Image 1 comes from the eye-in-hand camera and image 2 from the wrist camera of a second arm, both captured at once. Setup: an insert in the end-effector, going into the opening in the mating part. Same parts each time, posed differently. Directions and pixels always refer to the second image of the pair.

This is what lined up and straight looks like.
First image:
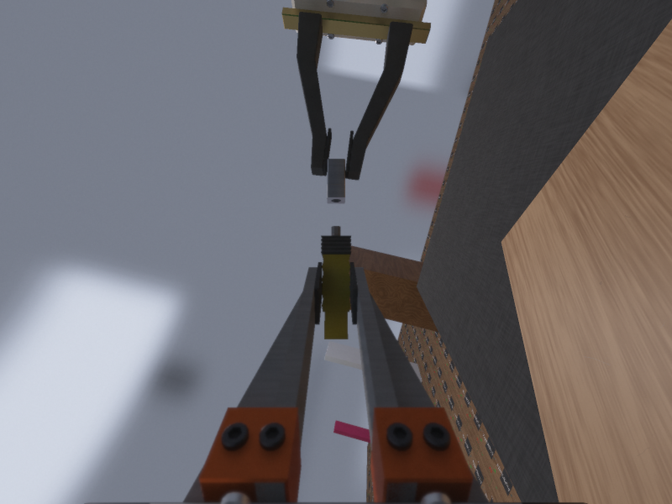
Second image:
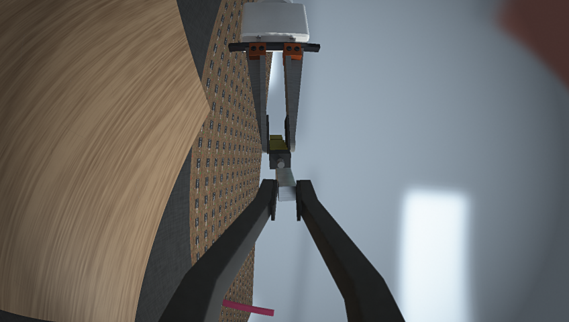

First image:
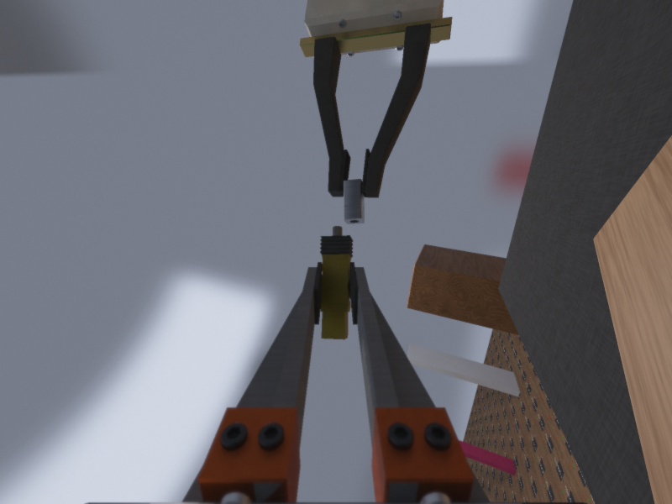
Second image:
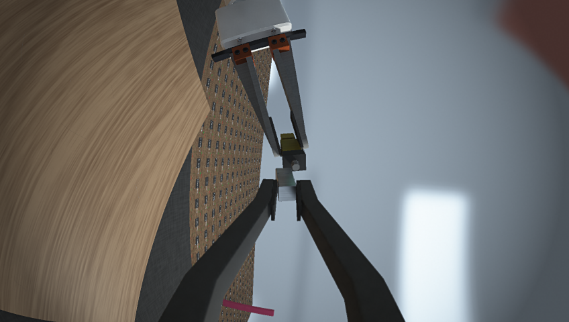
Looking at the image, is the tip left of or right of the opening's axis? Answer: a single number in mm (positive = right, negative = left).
9.9
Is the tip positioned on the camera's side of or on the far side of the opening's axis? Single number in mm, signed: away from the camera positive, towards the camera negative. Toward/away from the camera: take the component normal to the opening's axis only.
-0.9
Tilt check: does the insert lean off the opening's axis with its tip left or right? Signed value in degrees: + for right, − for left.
-1
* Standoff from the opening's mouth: 3.7 mm

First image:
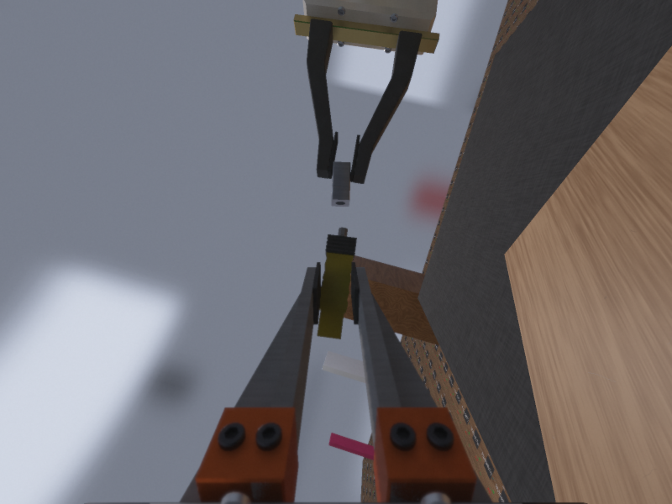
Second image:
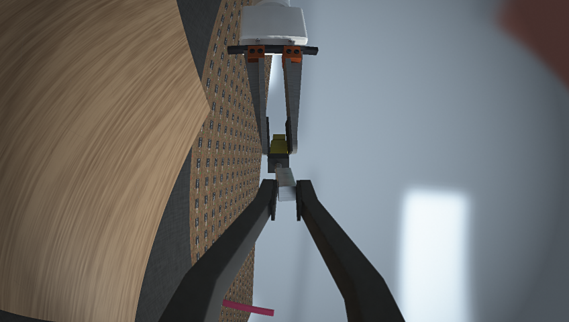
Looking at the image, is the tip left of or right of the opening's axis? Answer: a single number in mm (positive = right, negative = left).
-2.9
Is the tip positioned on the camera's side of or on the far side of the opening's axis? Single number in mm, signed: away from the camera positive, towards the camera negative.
3.2
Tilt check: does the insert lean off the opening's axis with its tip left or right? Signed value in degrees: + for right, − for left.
-6
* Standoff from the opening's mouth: 14.6 mm

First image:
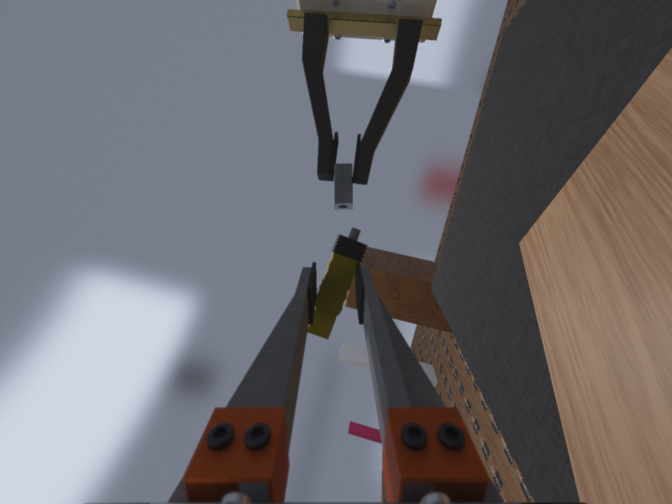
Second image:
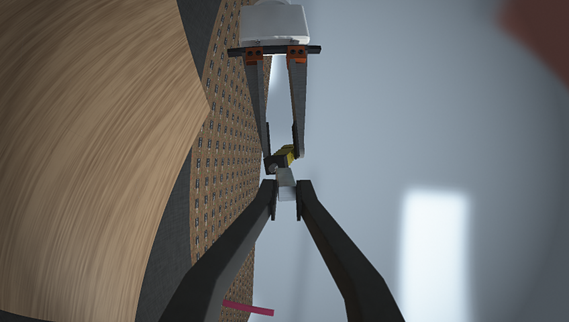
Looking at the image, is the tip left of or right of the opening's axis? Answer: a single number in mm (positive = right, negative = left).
-7.4
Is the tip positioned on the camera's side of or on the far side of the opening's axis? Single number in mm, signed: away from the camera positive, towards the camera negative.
0.6
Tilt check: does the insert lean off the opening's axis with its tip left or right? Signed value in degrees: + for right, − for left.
-20
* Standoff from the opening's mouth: 12.8 mm

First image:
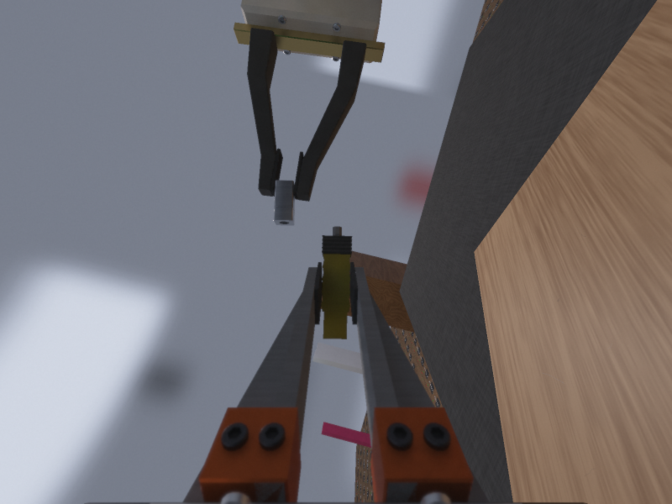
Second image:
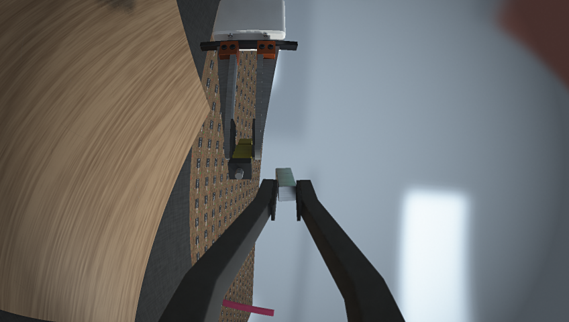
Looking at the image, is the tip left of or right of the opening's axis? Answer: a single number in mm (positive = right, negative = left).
-30.7
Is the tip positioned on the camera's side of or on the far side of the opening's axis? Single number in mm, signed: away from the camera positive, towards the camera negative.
2.1
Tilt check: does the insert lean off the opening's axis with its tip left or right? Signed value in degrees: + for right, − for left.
-1
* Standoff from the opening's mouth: 2.2 mm

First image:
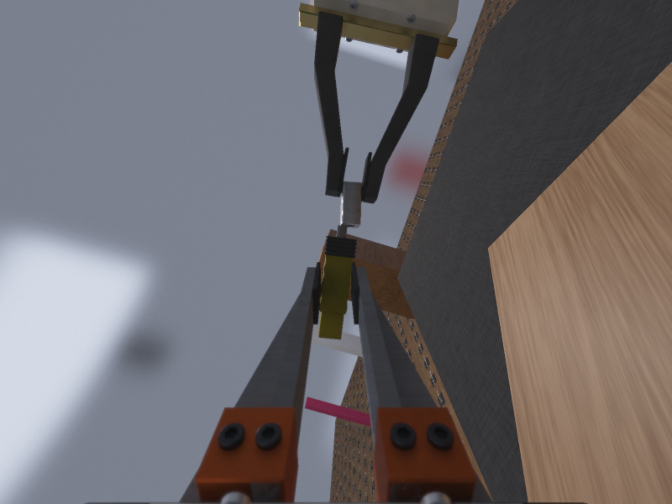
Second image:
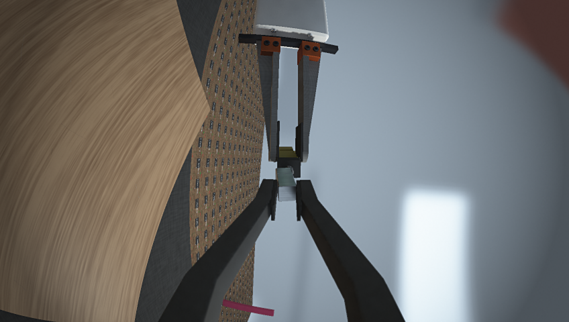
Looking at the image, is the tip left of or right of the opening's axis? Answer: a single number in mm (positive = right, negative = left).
4.7
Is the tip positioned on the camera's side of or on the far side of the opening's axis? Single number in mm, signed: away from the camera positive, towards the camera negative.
-0.4
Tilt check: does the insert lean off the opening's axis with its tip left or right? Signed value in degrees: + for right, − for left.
-2
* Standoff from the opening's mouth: 0.6 mm
